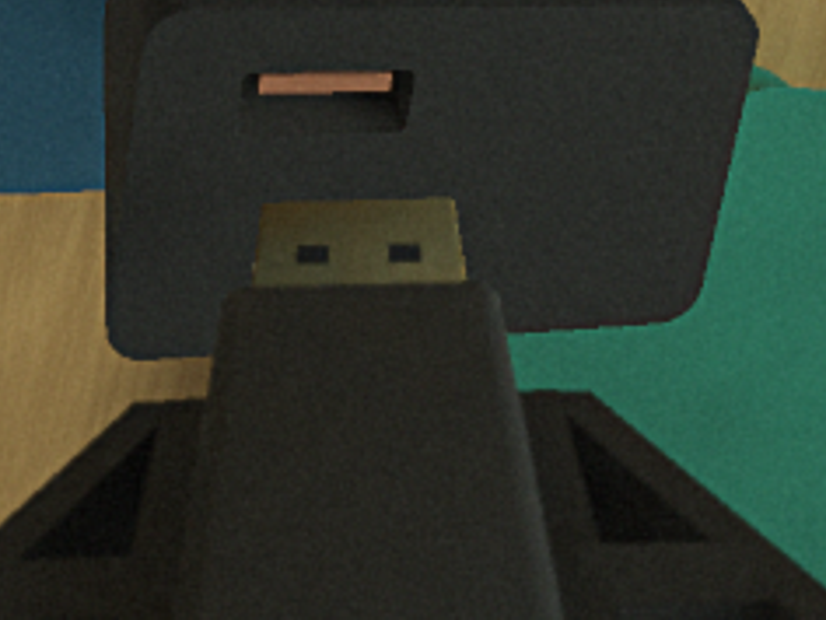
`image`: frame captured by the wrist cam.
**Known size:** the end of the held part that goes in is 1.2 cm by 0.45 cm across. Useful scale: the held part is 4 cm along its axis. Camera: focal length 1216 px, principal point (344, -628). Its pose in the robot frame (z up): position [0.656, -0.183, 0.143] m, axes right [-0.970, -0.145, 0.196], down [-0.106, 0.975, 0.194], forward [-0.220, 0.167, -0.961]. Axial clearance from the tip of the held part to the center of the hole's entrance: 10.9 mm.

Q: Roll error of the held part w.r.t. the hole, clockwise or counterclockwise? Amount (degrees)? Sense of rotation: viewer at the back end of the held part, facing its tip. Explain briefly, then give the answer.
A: Across its tip, its midline runs from (261, 239) to (455, 234)
Matched to the hole, that would run from (262, 224) to (454, 248)
So it's rolled about 8° counterclockwise
=> Counterclockwise, 8°
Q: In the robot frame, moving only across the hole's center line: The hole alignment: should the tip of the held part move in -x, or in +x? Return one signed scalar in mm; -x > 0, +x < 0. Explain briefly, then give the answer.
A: Move right ≈ -0.1 mm, along [-0.94, -0.34, 0.00]
Move away from the camera ≈ 0.1 mm, along [-0.34, 0.94, 0.00]
x: -0.1 × -0.94 + 0.1 × -0.34 = 0.1 mm
=> -0.1
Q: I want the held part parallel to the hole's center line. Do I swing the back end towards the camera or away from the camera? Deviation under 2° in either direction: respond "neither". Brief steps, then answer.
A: If it were straight, the held part would be seen about 48° from end-on
It's seen about 29° from end-on
Its back end leans 48 - 29 = 19° towards the camera, so its tip points away from the camera
=> Away
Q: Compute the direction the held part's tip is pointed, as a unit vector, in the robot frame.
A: [-0.23, 0.27, -0.93]
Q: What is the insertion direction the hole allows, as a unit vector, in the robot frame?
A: [0.00, 0.00, -1.00]
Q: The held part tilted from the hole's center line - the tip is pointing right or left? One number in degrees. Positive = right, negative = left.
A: 7
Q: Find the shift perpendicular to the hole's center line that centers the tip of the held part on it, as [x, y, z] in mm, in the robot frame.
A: [0.0, 0.1, 0.0]
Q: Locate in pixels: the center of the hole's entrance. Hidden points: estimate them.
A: (326, 103)
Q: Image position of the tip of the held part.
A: (358, 236)
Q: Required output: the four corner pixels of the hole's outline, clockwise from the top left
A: (243, 73), (416, 70), (405, 132), (233, 137)
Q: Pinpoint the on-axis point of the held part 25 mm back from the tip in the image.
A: (366, 594)
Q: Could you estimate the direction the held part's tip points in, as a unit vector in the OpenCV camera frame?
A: [0.00, 0.11, 0.99]
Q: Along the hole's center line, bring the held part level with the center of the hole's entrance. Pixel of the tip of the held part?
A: (326, 101)
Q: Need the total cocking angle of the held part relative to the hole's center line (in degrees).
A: 21°
